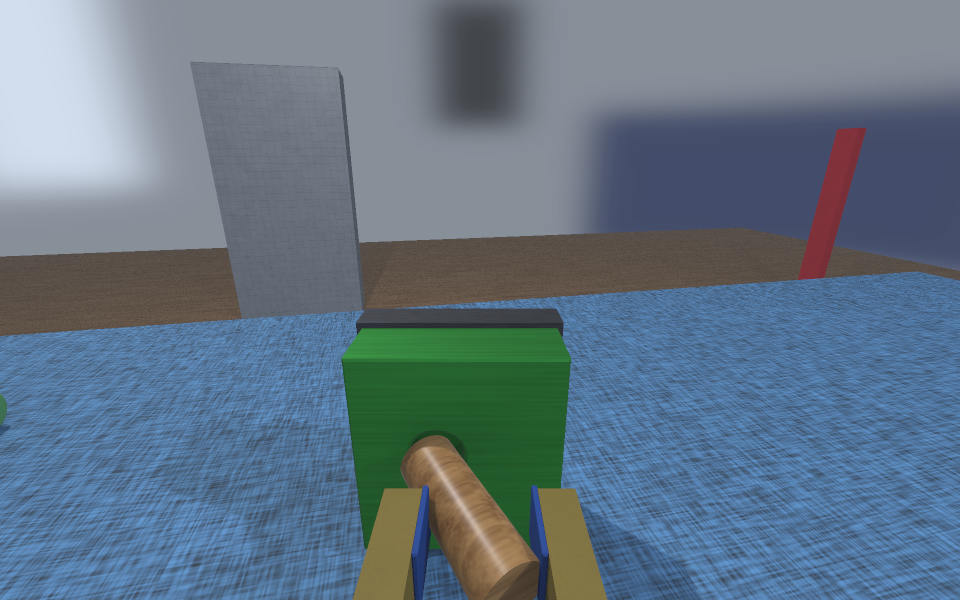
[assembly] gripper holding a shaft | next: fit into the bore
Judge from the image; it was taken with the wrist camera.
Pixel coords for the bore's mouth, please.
(436, 456)

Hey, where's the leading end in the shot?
(427, 459)

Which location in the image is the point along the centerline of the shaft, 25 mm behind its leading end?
(462, 514)

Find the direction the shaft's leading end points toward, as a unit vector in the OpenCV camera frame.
[-0.51, -0.32, 0.80]

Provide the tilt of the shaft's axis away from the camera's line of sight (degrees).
47

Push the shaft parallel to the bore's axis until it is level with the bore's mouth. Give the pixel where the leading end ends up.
(429, 445)

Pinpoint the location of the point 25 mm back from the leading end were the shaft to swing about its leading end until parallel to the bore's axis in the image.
(416, 521)

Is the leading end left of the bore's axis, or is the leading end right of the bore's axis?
left

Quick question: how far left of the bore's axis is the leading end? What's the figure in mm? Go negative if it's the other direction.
3.0

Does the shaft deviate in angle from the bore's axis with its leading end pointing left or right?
left

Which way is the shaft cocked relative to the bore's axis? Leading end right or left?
left

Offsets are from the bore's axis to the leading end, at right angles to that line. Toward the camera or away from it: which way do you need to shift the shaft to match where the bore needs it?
Away

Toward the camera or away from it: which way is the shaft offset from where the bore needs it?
Toward
